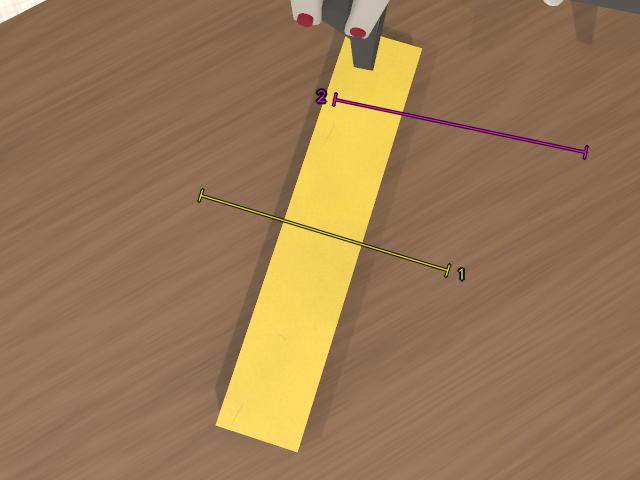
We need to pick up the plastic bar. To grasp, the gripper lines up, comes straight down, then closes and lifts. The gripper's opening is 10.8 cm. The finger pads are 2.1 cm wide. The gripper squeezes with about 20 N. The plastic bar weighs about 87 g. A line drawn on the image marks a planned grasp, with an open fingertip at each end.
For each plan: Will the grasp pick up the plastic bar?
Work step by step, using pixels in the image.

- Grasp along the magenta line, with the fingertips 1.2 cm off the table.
Open fingertips: (334, 99) and (585, 152)
Way in: a finger hits the plastic bar at (329, 118).
Answer: No.
